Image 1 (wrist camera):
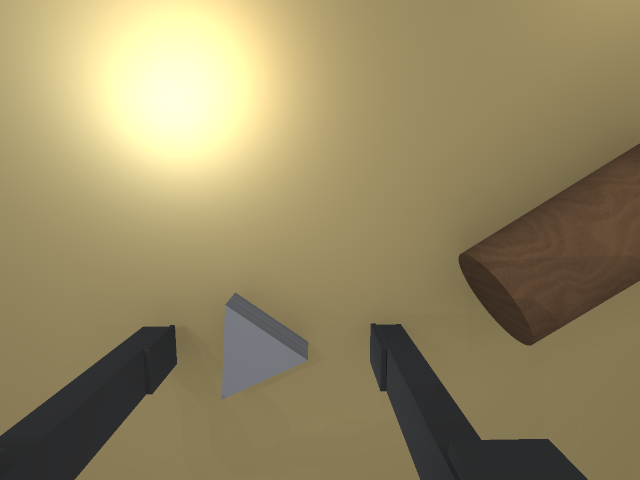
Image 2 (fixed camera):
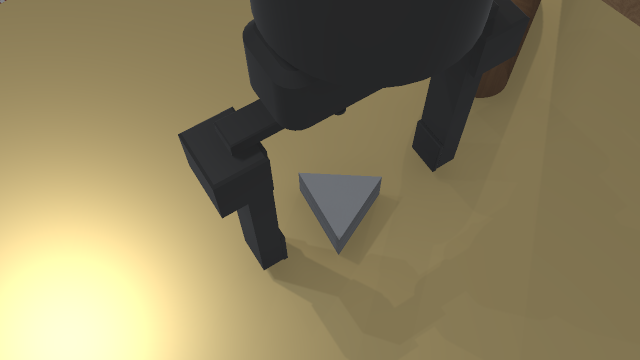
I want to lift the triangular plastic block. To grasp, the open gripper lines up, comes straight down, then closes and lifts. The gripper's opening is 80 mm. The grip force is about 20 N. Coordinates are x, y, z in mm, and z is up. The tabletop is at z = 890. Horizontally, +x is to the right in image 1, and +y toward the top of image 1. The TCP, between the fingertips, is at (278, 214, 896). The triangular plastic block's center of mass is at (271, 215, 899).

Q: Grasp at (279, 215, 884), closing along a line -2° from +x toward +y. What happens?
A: A finger hits the table on the way in.
